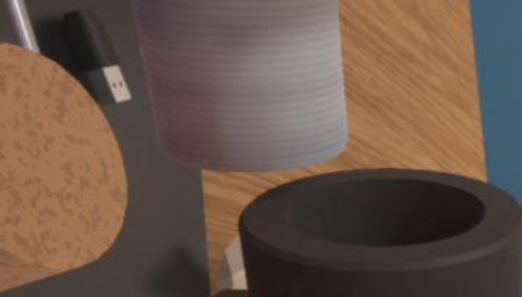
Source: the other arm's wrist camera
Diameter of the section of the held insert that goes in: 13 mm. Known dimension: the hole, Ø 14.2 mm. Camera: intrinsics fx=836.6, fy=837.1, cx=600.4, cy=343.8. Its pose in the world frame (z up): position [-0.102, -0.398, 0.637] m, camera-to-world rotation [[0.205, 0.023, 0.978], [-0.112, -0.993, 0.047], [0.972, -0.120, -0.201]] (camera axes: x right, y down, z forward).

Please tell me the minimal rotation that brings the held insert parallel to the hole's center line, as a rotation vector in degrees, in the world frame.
[0, 0, 0]

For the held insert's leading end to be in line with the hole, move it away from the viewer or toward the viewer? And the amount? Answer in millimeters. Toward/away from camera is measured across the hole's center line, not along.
6.0 mm toward

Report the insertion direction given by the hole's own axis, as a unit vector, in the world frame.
[0.48, -0.84, -0.27]

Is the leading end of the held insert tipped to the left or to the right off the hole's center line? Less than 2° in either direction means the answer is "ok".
ok

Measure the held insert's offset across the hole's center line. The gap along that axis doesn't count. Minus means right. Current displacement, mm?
8.7 mm

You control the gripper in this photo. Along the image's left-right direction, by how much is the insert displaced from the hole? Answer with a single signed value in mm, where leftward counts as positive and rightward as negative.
+8.7 mm

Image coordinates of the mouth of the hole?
(387, 209)

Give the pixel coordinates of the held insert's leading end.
(257, 147)

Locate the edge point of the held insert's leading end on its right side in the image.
(343, 145)

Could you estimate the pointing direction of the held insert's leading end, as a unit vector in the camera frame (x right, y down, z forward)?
[-0.07, 0.88, 0.48]

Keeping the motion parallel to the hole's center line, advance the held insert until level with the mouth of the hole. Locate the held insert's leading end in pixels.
(262, 186)

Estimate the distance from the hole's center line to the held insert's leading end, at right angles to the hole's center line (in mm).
10.5
